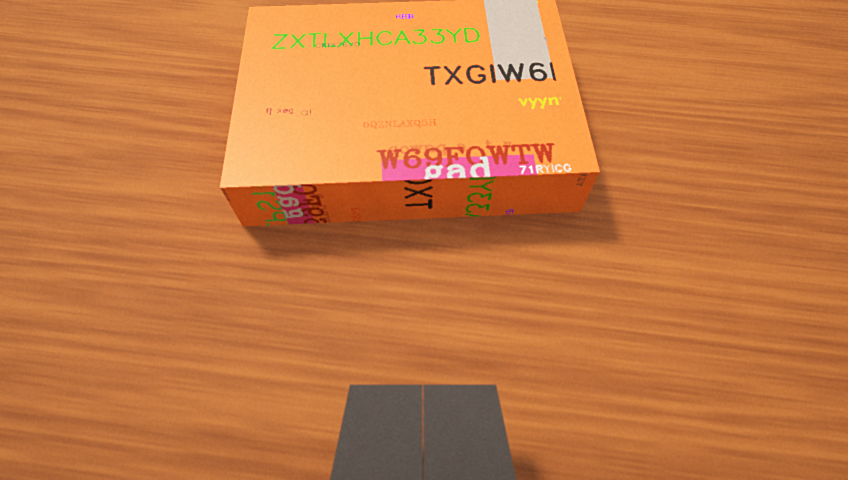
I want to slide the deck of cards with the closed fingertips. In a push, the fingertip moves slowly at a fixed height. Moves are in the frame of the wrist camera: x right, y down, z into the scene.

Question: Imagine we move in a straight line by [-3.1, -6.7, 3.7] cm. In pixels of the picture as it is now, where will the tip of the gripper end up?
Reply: [310, 131]

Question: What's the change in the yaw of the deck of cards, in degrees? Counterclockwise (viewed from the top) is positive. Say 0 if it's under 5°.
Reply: -23
